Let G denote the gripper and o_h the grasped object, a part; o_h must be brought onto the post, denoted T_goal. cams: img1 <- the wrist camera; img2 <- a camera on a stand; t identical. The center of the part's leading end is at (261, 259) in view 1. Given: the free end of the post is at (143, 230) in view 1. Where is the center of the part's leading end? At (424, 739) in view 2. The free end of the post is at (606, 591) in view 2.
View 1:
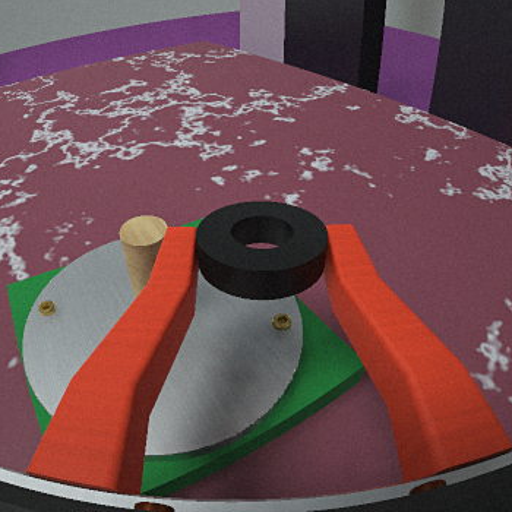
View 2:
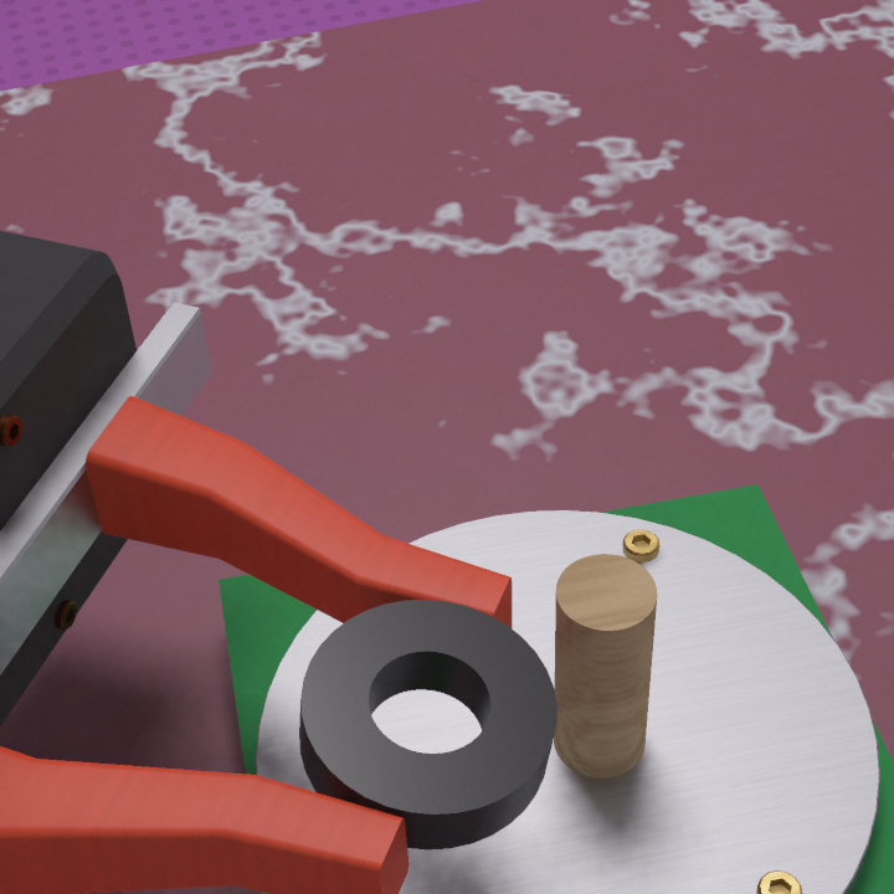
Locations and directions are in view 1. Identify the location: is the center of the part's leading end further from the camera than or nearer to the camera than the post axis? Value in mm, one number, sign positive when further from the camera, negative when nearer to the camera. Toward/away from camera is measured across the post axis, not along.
-20
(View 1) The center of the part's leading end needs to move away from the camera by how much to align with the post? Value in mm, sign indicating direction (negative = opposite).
20
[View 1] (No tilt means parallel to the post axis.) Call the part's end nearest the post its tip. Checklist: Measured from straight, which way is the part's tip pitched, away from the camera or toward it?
The tip is pitched 8° toward the camera.
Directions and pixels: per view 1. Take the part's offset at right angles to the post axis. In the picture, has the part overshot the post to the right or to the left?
It has overshot to the right.
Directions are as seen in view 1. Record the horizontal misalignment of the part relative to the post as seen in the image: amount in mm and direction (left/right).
34 mm right
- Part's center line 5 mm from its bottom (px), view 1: (261, 244)
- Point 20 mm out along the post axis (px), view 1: (134, 176)
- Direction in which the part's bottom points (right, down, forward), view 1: [0.01, 0.93, 0.37]
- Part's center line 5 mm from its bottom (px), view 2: (427, 718)
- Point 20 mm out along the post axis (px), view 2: (610, 500)
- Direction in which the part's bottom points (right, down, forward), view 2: [-0.09, 0.69, 0.72]
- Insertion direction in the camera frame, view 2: [0.04, 0.72, 0.69]
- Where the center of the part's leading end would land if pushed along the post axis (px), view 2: (425, 749)
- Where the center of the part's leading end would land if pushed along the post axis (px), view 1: (261, 265)
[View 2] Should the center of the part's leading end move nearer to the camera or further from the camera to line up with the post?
Further
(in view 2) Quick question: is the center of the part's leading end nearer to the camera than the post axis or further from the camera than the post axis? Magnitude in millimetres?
Nearer, 29 mm
